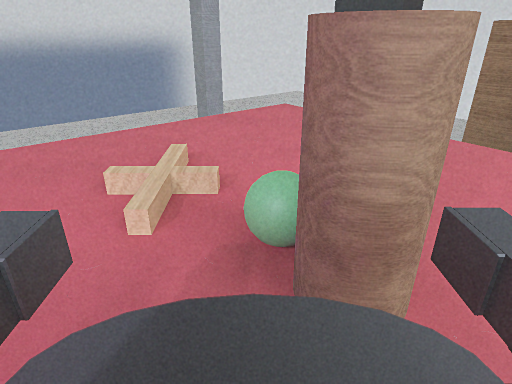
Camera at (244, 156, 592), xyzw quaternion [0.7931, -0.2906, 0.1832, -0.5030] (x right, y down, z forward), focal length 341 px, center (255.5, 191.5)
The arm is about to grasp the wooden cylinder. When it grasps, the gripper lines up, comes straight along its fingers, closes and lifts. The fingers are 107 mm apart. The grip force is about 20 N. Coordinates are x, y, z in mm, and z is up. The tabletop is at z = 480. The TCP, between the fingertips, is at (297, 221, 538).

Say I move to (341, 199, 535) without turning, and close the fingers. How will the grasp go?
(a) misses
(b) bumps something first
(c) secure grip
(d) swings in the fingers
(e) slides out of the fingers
a

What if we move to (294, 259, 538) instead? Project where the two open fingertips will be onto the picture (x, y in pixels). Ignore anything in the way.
(29, 195) and (325, 193)

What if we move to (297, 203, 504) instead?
(110, 361) and (472, 356)

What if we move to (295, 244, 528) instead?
(50, 235) and (361, 232)

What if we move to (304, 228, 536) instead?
(86, 225) and (420, 223)
